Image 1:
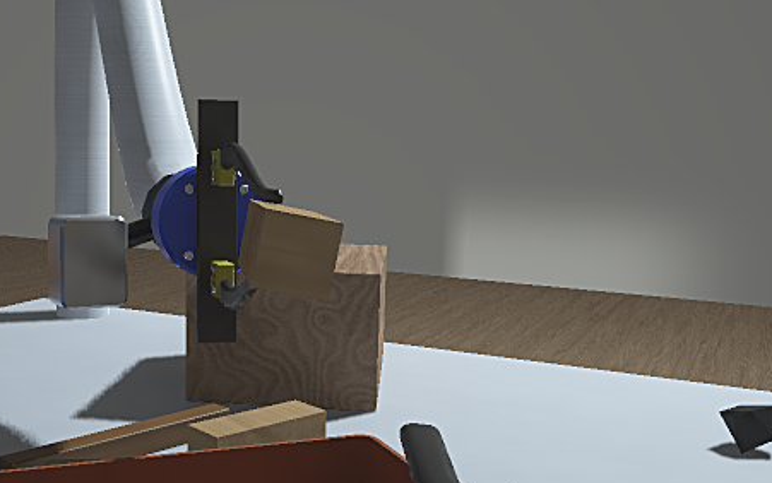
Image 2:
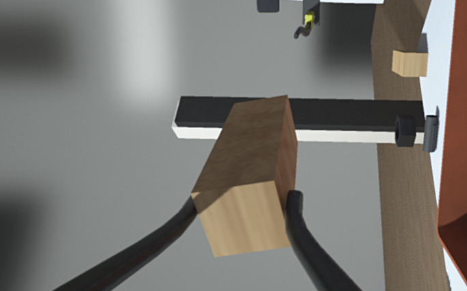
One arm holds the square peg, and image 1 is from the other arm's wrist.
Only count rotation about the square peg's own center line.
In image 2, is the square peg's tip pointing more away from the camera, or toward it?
Away
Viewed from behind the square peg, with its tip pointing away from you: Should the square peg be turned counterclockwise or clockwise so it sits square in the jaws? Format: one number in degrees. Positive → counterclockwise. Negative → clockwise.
-10
